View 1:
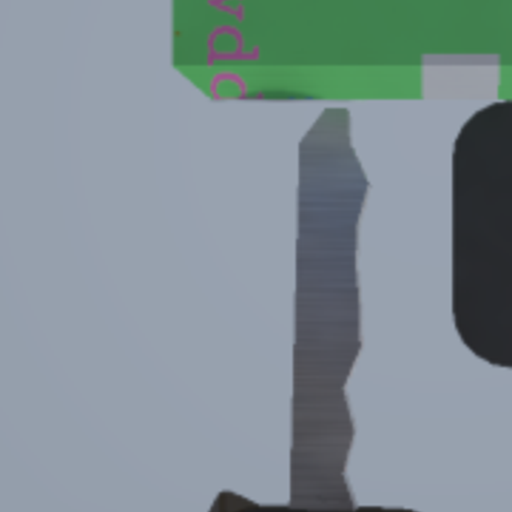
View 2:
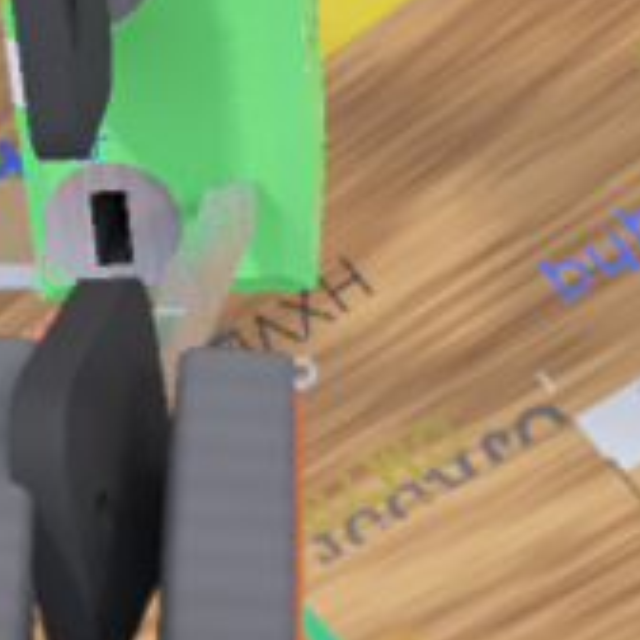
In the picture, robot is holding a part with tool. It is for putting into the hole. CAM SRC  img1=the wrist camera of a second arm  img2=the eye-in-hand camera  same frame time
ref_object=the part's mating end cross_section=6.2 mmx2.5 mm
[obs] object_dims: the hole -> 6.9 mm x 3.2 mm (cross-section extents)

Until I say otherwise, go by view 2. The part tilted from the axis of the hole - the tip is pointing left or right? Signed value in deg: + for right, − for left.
8
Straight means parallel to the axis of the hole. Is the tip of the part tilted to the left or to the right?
The tip is tilted to the right.
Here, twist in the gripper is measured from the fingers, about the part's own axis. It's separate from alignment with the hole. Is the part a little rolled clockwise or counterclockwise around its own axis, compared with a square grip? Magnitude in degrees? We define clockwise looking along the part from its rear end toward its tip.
counterclockwise, 12 degrees
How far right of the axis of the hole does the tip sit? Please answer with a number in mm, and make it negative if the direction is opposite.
9.8
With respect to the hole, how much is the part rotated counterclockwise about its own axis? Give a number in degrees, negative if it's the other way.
3
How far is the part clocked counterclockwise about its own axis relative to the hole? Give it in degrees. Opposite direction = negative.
3
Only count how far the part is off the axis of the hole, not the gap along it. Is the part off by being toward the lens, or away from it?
Toward the lens, 6.3 mm.
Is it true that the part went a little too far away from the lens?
No
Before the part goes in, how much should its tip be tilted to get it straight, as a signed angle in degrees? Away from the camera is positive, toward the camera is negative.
+3°
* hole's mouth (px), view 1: (287, 99)
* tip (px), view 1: (337, 110)
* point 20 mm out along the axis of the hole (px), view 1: (287, 354)
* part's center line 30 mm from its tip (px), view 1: (329, 466)
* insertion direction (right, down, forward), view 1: [0.00, -1.00, -0.02]
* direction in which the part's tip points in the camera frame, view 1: [0.02, -0.99, 0.13]
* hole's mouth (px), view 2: (111, 228)
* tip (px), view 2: (240, 189)
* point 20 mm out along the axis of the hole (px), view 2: (80, 336)
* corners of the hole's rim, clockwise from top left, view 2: (88, 191), (126, 189), (134, 264), (97, 266)
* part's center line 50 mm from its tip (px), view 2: (74, 524)
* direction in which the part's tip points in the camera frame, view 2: [0.30, -0.55, 0.78]
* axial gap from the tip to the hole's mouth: 0.9 mm
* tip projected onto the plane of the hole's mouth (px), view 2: (241, 185)
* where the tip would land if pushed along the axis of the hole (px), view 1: (337, 100)
